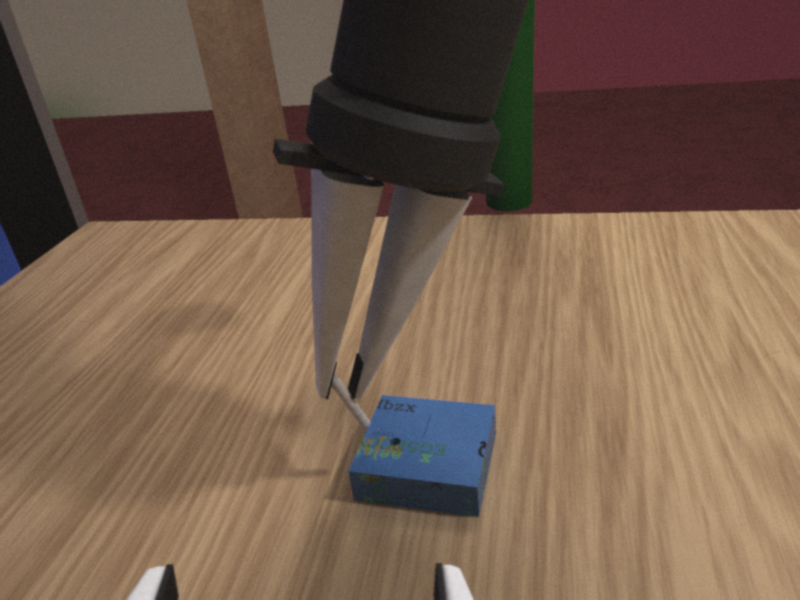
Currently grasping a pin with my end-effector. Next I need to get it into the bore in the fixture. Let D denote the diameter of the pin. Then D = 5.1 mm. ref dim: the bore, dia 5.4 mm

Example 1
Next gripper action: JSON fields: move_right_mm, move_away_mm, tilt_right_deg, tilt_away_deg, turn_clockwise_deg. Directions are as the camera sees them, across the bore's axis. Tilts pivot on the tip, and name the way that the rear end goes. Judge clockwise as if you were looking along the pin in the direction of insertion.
{"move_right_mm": 12.4, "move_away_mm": 0.9, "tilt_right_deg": 21, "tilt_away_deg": 2, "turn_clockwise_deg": 0}
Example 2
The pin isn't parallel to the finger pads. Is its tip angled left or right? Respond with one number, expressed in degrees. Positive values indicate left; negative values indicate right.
-41
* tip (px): (367, 426)
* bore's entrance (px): (394, 441)
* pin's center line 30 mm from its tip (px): (337, 385)
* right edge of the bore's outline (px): (400, 440)
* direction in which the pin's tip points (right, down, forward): [0.43, 0.73, 0.53]
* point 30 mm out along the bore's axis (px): (388, 394)
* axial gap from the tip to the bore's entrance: 13.0 mm
